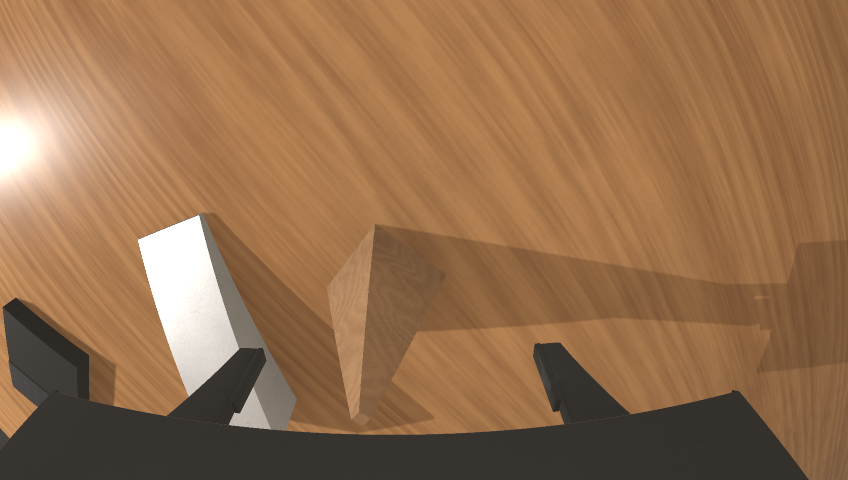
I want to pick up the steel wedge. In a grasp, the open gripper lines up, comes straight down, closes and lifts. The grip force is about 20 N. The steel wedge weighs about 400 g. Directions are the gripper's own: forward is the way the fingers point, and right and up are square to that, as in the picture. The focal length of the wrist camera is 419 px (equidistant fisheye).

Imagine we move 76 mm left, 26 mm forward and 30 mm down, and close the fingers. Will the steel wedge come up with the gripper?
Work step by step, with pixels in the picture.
Open fingertips: (144, 365) and (306, 378)
Their height above the table: 16 mm
Way in: clear.
The fingers overlap it by 7 mm from their tips.
Width at the pads: 35 mm
Once gripped, the pads press on it about 15° from head-on.
Weight: about 400 g
Center of mass: (222, 361), 2 mm horizontally from the middle of where it's gripped
The pads can hold that.
Answer: Yes.

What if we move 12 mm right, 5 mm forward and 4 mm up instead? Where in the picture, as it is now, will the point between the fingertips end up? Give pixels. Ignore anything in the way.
(440, 334)

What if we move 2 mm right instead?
(402, 355)

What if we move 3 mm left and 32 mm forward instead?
(393, 300)

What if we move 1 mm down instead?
(396, 358)
